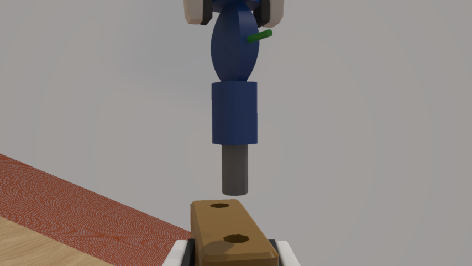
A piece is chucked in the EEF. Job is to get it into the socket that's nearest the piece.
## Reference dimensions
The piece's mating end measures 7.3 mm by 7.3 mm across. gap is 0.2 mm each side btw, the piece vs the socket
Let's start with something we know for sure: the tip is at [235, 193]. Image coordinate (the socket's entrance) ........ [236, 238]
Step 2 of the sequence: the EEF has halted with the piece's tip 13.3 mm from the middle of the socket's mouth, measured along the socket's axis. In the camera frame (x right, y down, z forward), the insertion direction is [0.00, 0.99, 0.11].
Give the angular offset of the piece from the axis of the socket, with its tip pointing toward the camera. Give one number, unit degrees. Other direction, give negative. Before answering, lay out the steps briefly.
If it were straight, the piece would be seen about 78° from end-on
It's seen about 78° from end-on
Its rear end leans 78 - 78 = 0°
So: 0

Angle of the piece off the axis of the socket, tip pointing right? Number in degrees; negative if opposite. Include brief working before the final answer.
Tip at [235, 193]
50 mm back along its center line: [233, 25]
If it were straight, that would be at [234, 24]
The difference has a component of 1.5 px left
At about 3.42 px/mm, that's 1.5 / 3.42 = 0.4 mm
Its rear end leans asin(0.4 / 50) = 0° that way
So: 0

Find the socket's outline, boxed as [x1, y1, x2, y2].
[223, 234, 249, 243]

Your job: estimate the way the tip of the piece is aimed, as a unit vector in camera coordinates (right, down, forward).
[0.01, 1.00, 0.10]

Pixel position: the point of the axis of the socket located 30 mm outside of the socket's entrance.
[236, 139]

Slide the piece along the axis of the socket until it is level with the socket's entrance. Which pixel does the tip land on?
[235, 235]
